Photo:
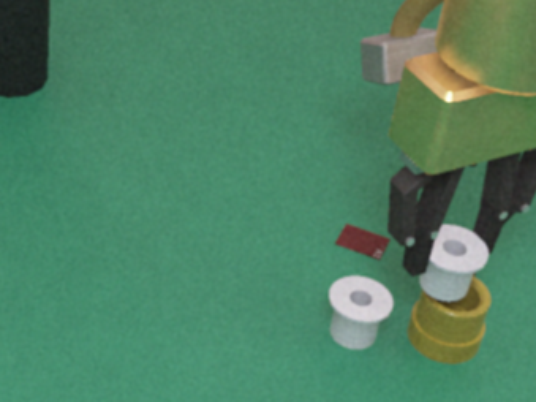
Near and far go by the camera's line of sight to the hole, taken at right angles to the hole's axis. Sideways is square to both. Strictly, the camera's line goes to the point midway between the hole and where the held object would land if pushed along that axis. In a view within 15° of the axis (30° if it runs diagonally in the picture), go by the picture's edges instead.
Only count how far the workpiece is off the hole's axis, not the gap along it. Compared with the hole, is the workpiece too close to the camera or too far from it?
Too close
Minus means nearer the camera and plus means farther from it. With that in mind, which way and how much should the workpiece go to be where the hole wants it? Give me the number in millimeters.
+7.7 mm
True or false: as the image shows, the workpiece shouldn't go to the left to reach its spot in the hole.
True
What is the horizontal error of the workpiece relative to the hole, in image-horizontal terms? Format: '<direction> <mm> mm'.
left 8.2 mm
